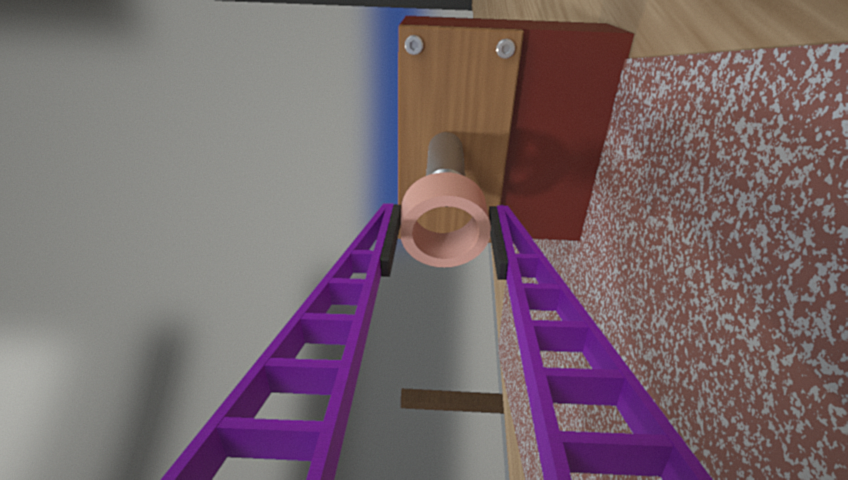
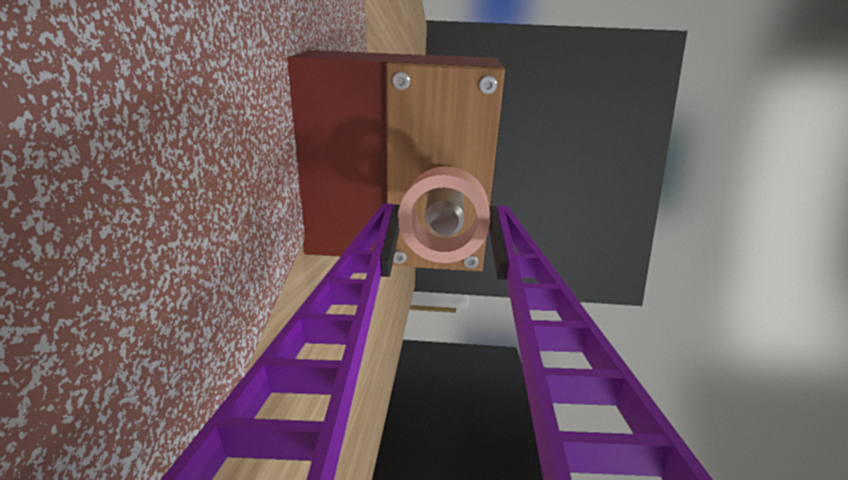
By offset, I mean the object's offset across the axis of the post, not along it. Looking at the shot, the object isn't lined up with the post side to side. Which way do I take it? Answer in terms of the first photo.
Right
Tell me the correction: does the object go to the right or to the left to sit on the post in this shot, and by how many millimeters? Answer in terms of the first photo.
To the right, 0.7 millimeters
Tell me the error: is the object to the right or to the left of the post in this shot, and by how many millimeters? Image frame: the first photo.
To the left, 0.7 millimeters
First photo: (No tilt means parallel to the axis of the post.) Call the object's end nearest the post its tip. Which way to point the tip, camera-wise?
Away from the camera.
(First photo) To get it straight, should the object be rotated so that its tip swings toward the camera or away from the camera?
Away from the camera
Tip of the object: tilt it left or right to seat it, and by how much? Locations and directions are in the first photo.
Right by 2.3°
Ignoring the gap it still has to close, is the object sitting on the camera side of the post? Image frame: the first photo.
No
